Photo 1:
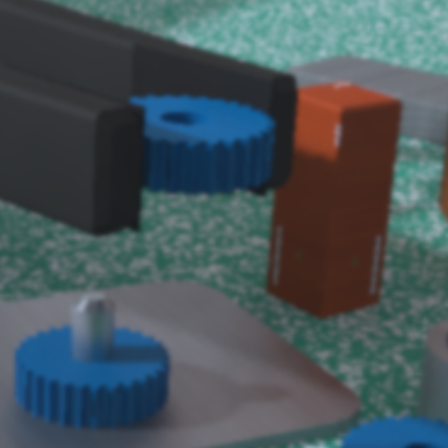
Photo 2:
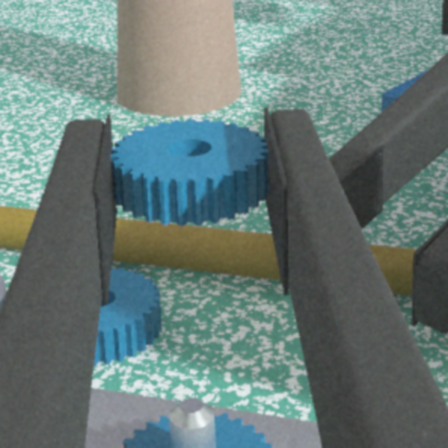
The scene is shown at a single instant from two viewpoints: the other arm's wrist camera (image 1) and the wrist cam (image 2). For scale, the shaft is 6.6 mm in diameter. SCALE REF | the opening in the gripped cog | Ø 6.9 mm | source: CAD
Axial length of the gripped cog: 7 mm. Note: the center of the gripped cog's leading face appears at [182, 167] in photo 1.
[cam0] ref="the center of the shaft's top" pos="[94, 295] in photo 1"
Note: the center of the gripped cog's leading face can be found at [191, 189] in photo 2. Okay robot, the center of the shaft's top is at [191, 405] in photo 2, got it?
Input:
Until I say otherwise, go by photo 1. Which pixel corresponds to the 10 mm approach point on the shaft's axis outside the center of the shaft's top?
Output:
[95, 235]
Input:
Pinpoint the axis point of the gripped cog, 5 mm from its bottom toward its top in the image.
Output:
[184, 132]
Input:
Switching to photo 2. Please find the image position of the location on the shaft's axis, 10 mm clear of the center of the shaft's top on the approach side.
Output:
[188, 346]
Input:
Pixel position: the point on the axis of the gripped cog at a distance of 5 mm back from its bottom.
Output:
[190, 160]
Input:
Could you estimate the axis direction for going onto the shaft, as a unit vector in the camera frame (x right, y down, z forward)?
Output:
[0.04, 0.96, 0.29]
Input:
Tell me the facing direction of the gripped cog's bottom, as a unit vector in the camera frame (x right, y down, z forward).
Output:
[0.03, 0.96, 0.29]
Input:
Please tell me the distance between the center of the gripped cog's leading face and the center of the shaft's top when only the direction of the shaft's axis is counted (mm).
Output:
26 mm
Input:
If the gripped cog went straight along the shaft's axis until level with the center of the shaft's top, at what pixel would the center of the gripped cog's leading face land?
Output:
[197, 332]
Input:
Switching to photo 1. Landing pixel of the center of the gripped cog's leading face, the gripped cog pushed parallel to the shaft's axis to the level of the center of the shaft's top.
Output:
[173, 336]
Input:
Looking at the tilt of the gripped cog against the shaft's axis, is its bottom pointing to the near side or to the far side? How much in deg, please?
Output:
0°
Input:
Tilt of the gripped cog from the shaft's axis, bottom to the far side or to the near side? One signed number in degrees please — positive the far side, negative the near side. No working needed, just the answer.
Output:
0
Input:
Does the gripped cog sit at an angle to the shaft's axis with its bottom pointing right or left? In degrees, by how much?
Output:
0°
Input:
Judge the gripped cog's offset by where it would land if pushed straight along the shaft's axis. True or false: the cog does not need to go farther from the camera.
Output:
False
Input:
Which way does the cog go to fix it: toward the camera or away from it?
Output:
Away from the camera, 15 mm.
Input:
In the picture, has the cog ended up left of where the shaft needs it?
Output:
No
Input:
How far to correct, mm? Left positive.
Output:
12 mm
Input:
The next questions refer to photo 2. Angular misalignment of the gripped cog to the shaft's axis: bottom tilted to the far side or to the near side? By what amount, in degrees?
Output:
0°
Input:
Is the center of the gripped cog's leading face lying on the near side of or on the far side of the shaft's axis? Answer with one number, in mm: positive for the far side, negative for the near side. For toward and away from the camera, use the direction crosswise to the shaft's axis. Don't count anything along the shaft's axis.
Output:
19
